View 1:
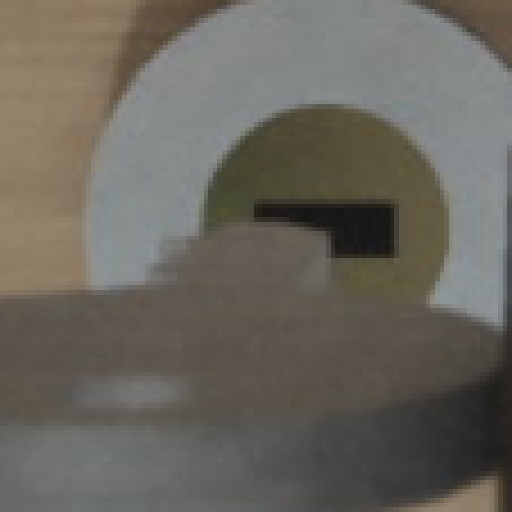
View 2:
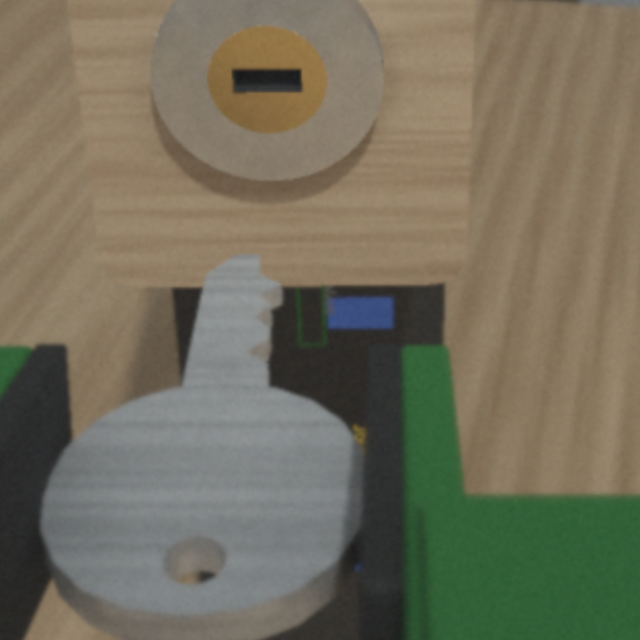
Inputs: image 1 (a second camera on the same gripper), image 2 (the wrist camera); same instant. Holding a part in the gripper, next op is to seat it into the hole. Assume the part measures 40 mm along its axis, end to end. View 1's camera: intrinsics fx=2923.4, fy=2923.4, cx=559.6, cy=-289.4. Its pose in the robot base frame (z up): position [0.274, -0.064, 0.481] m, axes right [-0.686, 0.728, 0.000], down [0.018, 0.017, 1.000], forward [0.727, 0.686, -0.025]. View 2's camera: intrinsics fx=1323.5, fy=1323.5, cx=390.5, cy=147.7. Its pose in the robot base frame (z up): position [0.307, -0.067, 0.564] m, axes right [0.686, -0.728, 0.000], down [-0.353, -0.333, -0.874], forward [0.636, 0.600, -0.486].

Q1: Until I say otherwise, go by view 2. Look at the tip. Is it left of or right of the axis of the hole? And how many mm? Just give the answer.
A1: right, 0.7 mm
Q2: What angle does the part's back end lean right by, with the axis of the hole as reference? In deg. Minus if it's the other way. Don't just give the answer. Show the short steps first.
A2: Tip at (248, 264)
30 mm back along its center line: (206, 514)
If it were straight, that would be at (214, 514)
The difference has a component of 7.3 px left
At about 14.94 px/mm, that's 7.3 / 14.94 = 0.5 mm
Its back end leans asin(0.5 / 30) = 1° that way, so its tip points right
So: -1
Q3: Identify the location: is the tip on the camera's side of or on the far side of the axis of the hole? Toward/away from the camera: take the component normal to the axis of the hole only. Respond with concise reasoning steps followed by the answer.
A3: Tip at (248, 264), hole at (267, 80)
Gap along the axis ≈ 28.8 mm
Pushed straight in, it lands at (269, 111)
Its miss has a component of 30.2 px away from the camera
Scale that way ≈ 8.44 px/mm
Offset = 30.2 / 8.44 = 3.6 mm
So: far side
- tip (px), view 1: (253, 247)
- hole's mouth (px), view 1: (324, 229)
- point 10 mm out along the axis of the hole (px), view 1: (304, 262)
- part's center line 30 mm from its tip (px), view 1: (149, 405)
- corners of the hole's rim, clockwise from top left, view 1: (252, 201), (397, 201), (397, 257), (252, 256)
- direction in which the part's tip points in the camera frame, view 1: [0.00, 0.02, 1.00]
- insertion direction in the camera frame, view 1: [0.02, 0.02, 1.00]
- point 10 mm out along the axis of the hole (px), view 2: (260, 125)
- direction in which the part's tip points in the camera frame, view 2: [0.00, -0.49, 0.87]
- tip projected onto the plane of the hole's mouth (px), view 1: (323, 156)
